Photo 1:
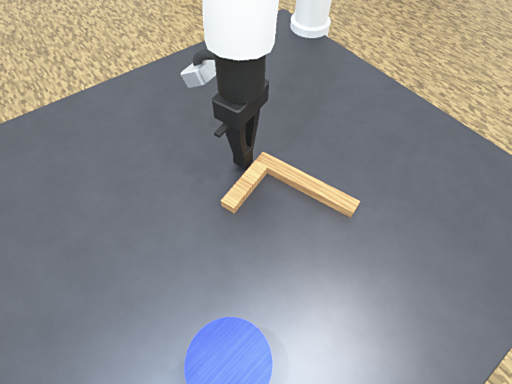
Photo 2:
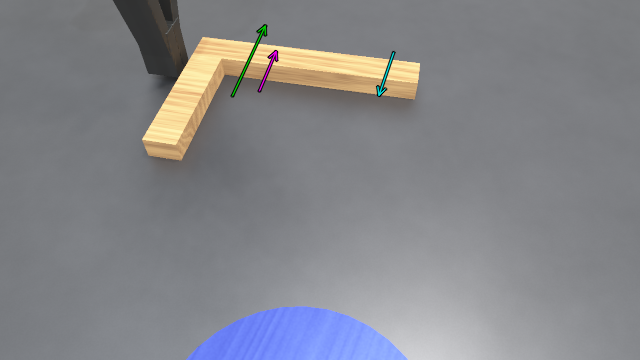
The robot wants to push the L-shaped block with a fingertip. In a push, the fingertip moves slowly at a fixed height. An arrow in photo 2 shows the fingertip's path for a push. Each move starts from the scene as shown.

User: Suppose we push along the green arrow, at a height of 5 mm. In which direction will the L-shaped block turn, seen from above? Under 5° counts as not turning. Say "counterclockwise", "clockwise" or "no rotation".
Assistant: clockwise

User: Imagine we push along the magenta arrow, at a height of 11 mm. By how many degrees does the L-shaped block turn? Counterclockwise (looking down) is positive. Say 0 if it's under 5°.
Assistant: 0
